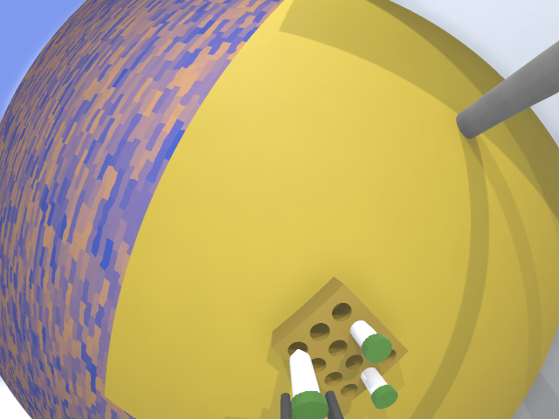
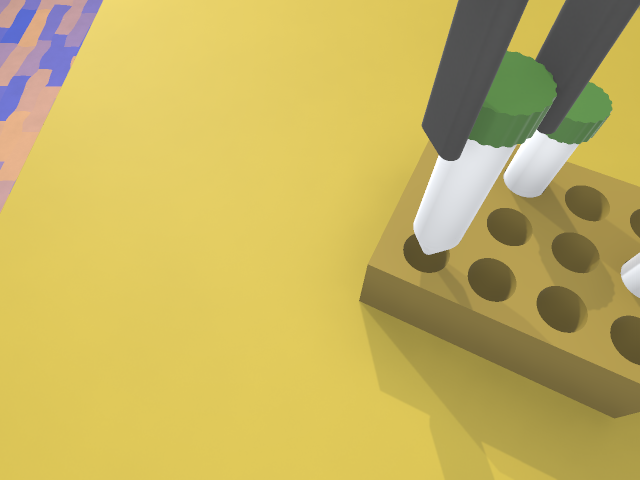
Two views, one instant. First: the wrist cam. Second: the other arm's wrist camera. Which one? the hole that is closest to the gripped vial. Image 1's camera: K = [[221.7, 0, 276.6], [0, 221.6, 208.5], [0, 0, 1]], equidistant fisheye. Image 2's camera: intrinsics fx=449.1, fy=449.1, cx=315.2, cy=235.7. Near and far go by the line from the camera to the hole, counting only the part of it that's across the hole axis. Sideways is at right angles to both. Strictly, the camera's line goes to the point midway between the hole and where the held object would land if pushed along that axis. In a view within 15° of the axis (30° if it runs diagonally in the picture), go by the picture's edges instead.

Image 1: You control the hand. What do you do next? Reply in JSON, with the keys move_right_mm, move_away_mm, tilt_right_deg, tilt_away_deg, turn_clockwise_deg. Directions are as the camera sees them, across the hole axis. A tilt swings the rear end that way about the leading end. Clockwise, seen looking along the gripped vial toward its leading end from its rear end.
{"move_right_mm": -0.2, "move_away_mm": -0.2, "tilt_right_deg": 0, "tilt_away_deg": 0, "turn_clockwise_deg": 0}
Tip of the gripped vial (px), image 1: (298, 351)
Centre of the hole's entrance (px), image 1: (298, 350)
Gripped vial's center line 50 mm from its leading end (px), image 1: (304, 381)
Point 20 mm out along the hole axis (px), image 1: (299, 360)
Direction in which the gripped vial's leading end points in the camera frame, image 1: [0.00, 0.12, 0.99]
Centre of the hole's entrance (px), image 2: (426, 251)
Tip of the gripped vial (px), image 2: (428, 249)
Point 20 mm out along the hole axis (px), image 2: (438, 226)
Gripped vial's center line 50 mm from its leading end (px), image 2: (464, 173)
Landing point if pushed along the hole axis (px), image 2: (427, 251)
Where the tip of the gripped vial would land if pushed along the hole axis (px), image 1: (298, 350)
